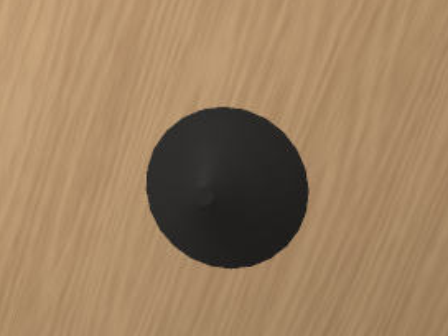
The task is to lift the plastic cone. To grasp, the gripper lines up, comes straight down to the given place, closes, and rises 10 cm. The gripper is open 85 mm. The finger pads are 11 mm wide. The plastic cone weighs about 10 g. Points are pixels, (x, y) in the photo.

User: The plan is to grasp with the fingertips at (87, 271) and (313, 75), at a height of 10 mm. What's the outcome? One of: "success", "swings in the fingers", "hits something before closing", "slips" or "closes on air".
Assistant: slips
